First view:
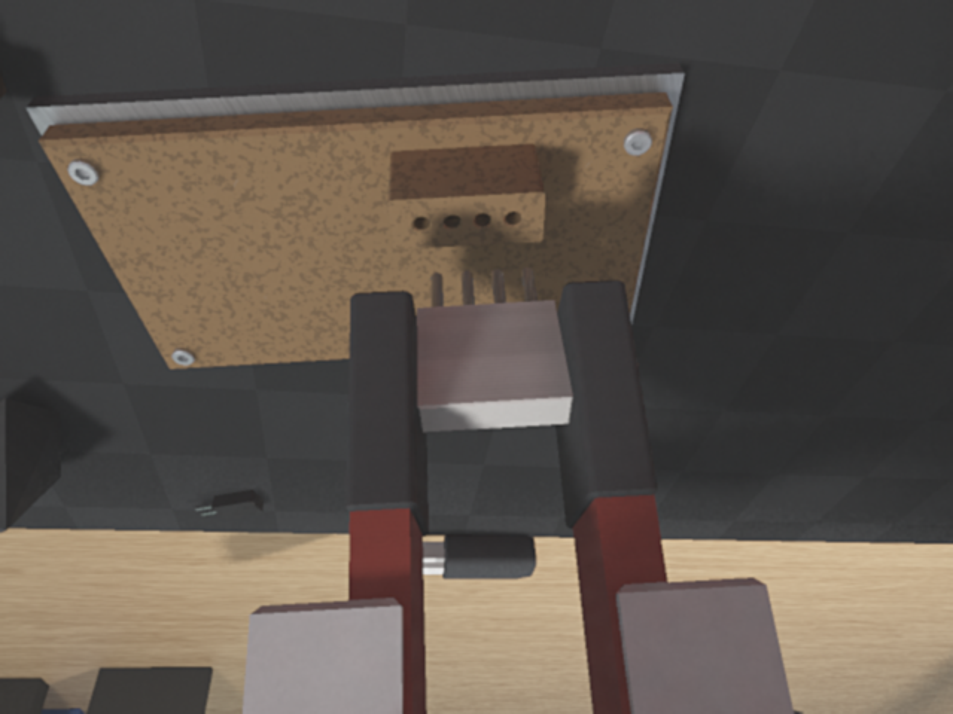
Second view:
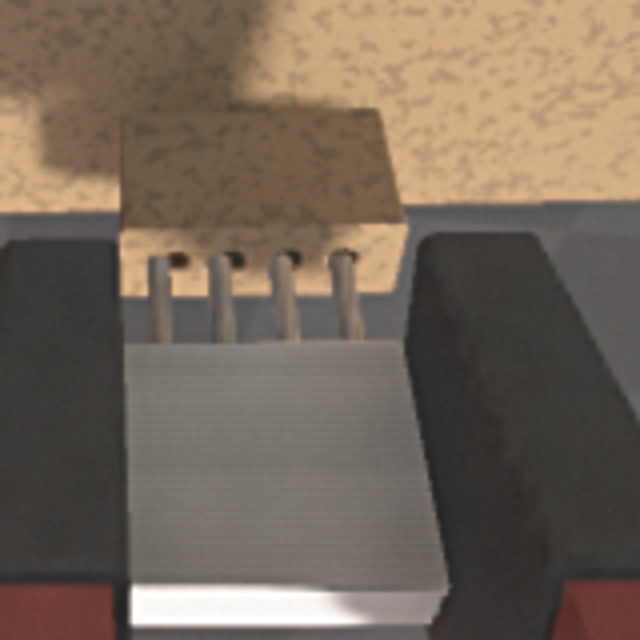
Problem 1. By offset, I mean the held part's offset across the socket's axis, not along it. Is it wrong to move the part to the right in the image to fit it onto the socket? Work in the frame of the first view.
Yes
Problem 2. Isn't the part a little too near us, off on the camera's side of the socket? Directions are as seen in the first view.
No
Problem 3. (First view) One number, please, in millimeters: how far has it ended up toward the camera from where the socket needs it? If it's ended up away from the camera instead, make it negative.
-7.1 mm
